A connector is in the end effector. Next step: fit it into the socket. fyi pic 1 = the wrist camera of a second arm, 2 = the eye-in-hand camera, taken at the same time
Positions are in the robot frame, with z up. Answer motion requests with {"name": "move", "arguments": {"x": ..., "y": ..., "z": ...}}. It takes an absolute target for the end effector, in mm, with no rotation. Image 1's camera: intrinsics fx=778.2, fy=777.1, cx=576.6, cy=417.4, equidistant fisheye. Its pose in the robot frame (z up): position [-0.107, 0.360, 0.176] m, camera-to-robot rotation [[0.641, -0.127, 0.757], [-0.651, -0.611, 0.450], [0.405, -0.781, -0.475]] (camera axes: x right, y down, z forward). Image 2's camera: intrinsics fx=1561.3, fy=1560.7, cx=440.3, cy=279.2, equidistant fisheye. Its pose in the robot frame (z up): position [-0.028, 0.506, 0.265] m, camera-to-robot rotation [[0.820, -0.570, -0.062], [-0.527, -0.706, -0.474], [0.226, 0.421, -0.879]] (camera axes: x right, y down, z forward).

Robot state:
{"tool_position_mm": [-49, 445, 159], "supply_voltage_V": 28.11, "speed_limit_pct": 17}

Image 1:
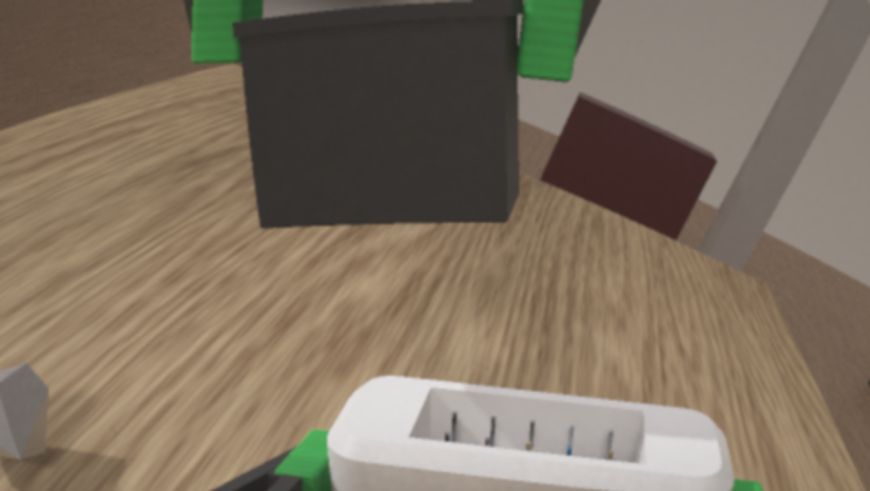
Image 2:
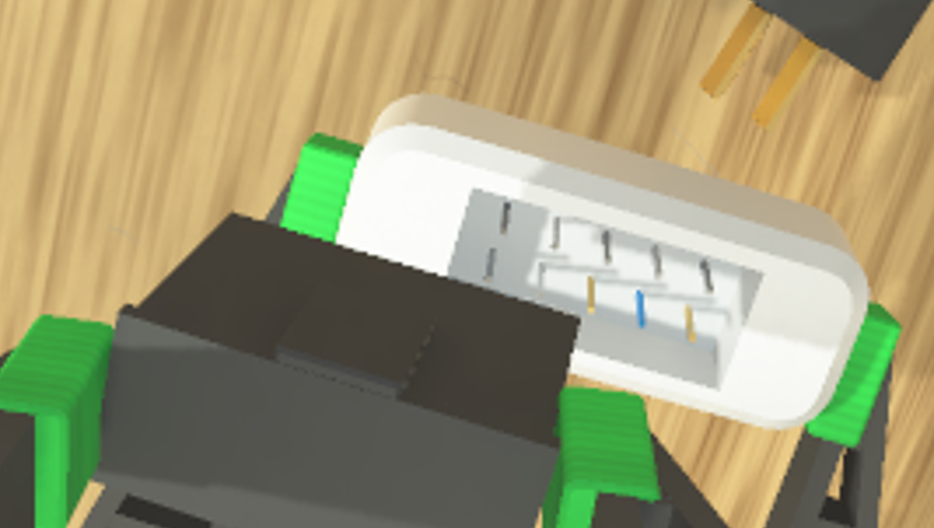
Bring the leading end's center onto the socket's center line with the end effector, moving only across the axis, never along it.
{"name": "move", "arguments": {"x": -37, "y": 429, "z": 166}}
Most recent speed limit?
17%
